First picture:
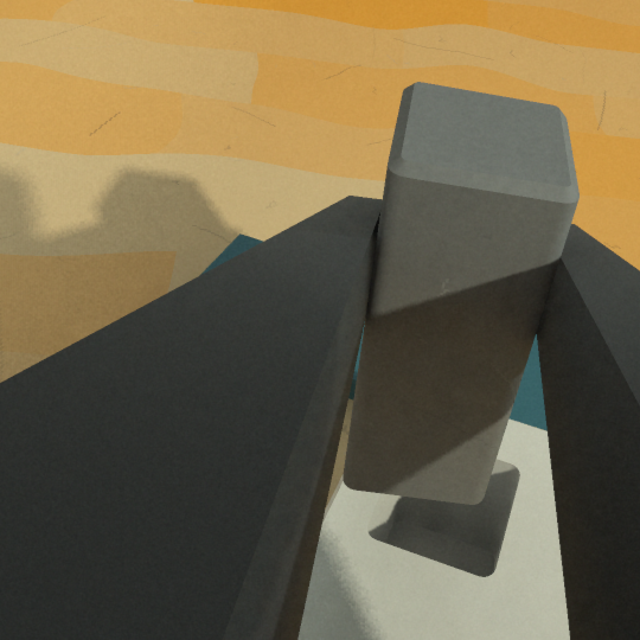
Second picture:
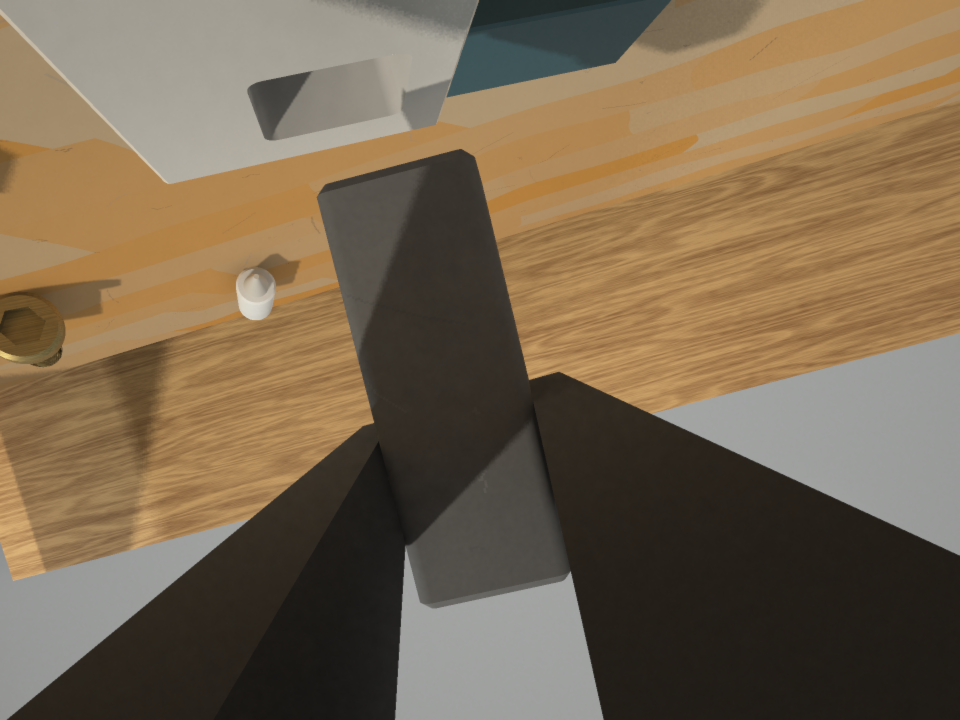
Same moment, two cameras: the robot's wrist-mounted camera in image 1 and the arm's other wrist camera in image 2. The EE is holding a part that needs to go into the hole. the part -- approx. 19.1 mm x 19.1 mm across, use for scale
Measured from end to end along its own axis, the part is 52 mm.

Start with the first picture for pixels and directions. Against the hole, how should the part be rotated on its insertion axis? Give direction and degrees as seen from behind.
Clockwise 14°
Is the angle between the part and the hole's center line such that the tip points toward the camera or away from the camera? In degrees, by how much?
1° toward
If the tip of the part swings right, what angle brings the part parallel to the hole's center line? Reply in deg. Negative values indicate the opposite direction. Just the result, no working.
2
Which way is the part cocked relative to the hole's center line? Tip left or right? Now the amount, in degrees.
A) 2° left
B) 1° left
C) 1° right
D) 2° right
A
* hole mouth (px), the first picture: [447, 499]
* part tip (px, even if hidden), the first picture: [417, 442]
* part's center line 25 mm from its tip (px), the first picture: [445, 315]
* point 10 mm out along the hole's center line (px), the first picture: [455, 458]
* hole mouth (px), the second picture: [333, 100]
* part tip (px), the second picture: [404, 181]
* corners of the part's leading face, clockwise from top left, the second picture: [322, 184], [462, 148], [472, 178], [356, 207]
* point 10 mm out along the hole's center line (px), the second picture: [355, 178]
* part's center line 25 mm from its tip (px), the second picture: [450, 371]
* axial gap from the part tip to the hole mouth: 11.9 mm
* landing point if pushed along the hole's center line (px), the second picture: [377, 88]
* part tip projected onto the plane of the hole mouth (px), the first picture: [409, 491]
